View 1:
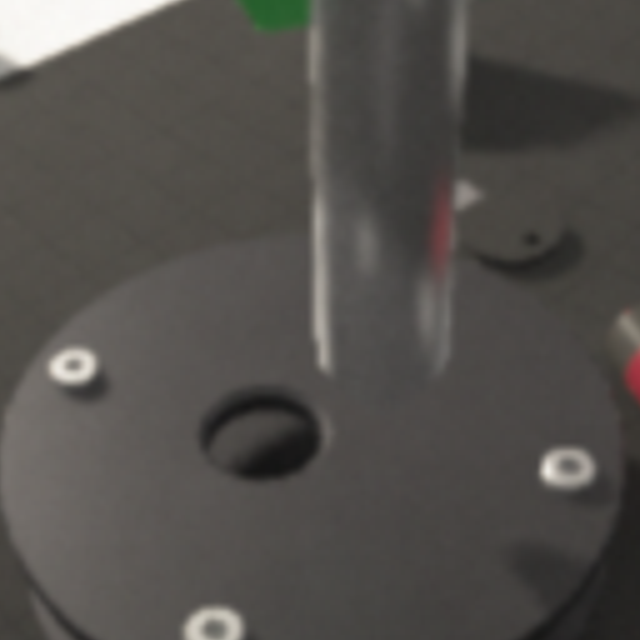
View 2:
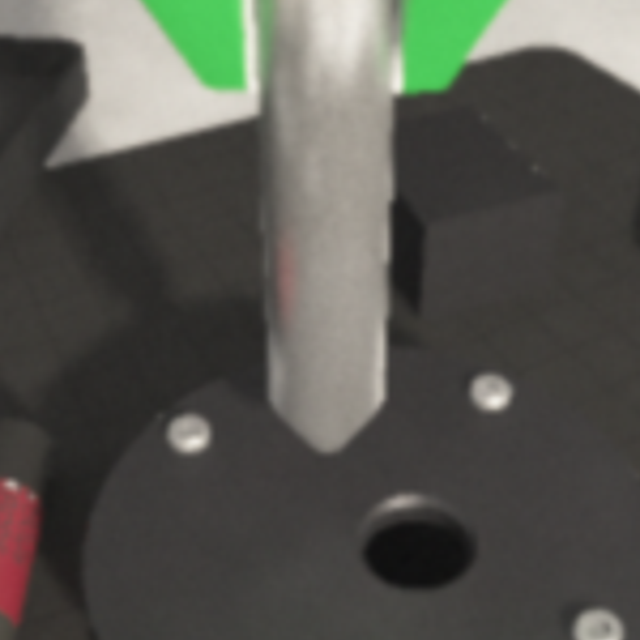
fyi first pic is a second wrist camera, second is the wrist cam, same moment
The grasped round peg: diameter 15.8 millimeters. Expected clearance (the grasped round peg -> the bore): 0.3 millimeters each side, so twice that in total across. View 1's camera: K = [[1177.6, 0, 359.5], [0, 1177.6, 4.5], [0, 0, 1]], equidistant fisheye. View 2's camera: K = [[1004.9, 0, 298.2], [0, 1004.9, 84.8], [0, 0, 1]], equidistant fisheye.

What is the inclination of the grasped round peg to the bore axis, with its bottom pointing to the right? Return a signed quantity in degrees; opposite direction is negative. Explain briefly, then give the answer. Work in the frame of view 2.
Bottom at x=326, y=438
50 mm back along its center line: x=325, y=148
If it were straight, that would be at x=326, y=151
The difference has a component of 1.8 px to the left
At about 8.3 px/mm, that's 1.8 / 8.3 = 0.2 mm
Its upper end leans asin(0.2 / 50) = 0° that way
Answer: 0
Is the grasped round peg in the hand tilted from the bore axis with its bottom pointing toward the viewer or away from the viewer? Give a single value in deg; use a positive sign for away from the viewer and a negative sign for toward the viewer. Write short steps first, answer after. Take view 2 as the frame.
If it were straight, the grasped round peg would be seen about 43° from end-on
It's seen about 44° from end-on
Its upper end leans 44 - 43 = 1° away from the viewer, so its bottom points toward the viewer
Answer: -1
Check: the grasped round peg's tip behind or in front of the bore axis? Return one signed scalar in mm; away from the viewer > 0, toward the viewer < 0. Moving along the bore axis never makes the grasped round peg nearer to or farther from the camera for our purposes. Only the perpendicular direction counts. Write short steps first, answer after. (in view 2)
View 2: bottom at x=326, y=438, bore at x=416, y=541
View 1: bottom at x=382, y=402, bore at x=264, y=431
Let g be the gap along the axis, d the offset away from view 2's camera, and s the offset to the right in view 2
s ≈ -14.3 mm
In view 2 it looks 14.2 mm out along the axis: 0.6 g + 0.79 d + 0.06 s = 14.2
In view 1 it looks 2.5 mm out along the axis: 0.66 g - 0.74 d - 0.1 s = 2.5
Solving: g = 12.4 mm, d = 9.6 mm
Answer: 9.6
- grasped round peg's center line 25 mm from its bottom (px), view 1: x=384, y=257
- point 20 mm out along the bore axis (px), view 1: x=255, y=330
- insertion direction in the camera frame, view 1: [0.01, 0.88, 0.47]
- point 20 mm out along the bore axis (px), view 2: x=426, y=455
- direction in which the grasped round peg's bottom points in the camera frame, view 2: [0.02, 0.90, 0.44]
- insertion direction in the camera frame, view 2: [0.02, 0.89, 0.45]
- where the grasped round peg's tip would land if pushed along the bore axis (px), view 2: x=326, y=490
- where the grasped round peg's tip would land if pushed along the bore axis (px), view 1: x=381, y=462
